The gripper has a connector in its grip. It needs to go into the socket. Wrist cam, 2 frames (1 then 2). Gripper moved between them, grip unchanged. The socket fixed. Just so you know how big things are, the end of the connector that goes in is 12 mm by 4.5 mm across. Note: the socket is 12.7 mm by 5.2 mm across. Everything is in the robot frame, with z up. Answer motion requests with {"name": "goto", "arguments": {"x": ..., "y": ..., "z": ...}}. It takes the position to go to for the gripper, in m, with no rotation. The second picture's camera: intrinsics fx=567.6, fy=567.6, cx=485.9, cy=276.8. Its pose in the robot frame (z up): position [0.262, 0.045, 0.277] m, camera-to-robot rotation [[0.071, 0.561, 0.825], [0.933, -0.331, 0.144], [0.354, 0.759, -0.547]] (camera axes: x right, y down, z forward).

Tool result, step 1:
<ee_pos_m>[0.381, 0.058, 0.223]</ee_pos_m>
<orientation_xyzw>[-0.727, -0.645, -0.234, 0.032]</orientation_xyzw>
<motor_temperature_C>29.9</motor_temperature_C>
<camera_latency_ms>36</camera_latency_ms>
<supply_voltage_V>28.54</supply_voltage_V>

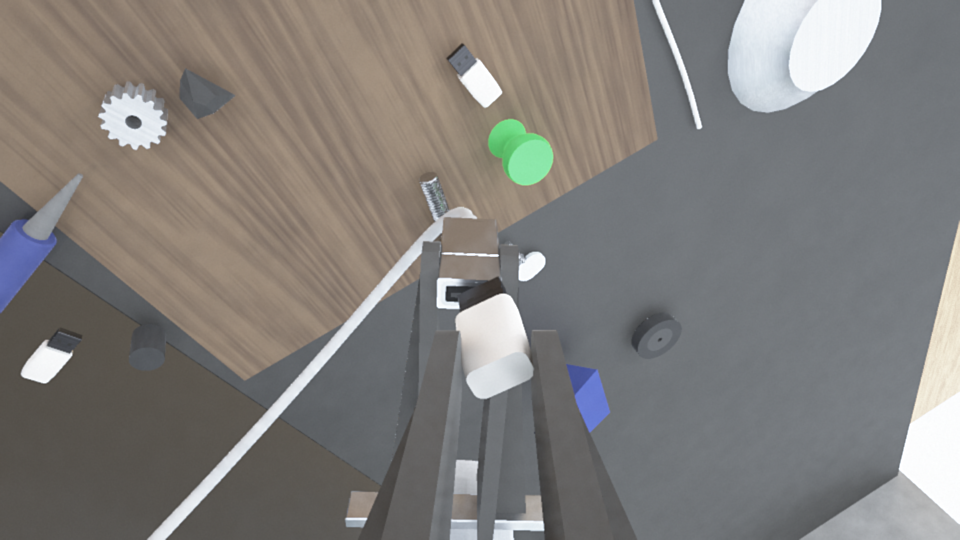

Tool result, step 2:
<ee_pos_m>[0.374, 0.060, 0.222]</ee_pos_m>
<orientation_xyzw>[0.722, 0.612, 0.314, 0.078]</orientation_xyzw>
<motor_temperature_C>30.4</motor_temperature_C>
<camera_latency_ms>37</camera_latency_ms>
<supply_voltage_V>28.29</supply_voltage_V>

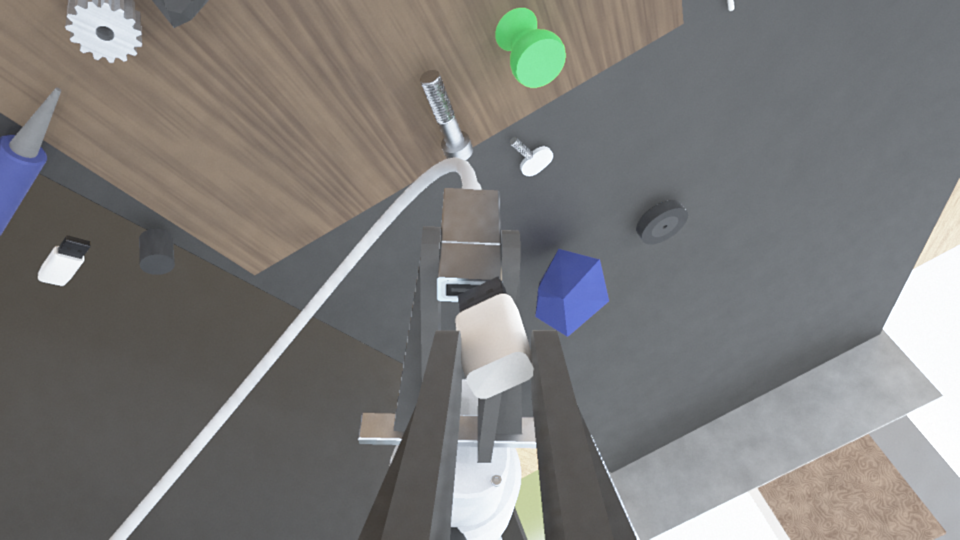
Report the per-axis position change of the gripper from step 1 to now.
[-0.007, 0.002, -0.001]
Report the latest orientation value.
[0.722, 0.612, 0.314, 0.078]
